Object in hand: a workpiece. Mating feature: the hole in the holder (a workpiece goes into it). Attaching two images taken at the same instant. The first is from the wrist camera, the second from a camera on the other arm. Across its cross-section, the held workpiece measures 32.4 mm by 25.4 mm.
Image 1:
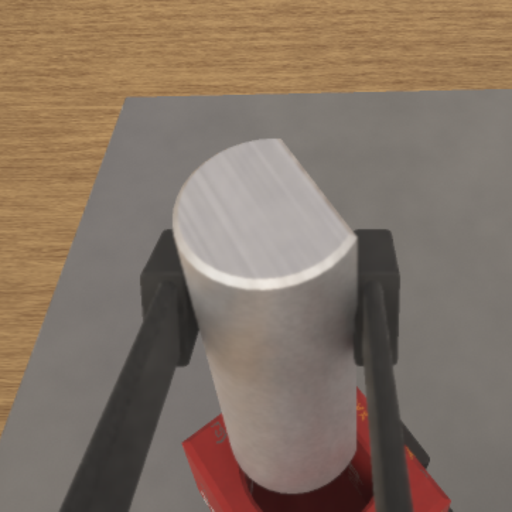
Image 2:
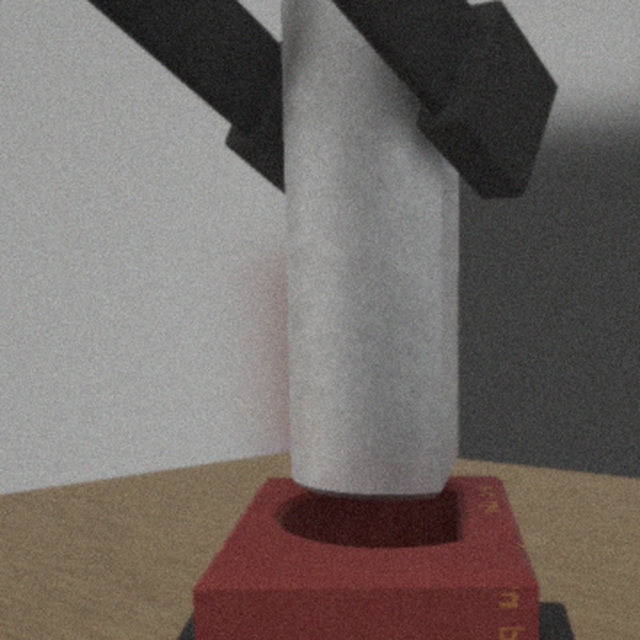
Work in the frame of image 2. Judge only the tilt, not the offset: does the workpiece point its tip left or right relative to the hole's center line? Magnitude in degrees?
0°
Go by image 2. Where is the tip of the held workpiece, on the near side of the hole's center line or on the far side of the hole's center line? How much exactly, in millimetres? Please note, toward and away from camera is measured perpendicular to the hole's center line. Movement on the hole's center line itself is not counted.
Far side, 7 mm
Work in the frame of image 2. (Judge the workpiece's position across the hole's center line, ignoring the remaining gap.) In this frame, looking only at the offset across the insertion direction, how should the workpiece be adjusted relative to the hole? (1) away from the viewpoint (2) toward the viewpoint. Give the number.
2
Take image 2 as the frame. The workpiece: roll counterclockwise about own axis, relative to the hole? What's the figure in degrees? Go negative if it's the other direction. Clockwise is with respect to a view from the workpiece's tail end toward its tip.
-7
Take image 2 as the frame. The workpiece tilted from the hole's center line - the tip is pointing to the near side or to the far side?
Near side
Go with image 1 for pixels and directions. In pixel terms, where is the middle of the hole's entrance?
(313, 450)
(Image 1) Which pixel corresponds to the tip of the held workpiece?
(295, 423)
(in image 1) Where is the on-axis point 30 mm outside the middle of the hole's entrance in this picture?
(311, 398)
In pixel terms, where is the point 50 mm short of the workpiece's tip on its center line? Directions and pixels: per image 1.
(282, 313)
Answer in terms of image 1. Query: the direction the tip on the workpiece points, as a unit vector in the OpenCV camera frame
[0.02, 0.75, 0.66]
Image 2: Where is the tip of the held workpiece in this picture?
(393, 478)
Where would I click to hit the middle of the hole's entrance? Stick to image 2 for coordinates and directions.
(393, 509)
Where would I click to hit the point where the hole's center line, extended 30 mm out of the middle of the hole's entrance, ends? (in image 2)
(391, 314)
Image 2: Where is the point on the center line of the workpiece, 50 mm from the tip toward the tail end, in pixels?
(391, 159)
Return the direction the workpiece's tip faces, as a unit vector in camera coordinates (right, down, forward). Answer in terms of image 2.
[0.00, 0.99, 0.15]
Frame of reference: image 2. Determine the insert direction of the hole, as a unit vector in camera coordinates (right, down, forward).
[0.00, 0.98, 0.20]
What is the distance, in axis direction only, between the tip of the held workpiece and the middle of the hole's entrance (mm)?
3 mm
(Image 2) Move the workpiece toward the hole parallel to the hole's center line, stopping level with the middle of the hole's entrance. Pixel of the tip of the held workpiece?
(393, 497)
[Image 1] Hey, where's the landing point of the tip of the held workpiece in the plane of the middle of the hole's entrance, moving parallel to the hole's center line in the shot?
(296, 428)
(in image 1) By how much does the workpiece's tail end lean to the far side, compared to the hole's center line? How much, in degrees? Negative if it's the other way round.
3
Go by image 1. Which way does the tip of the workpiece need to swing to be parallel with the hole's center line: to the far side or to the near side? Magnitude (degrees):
Far side, 3°
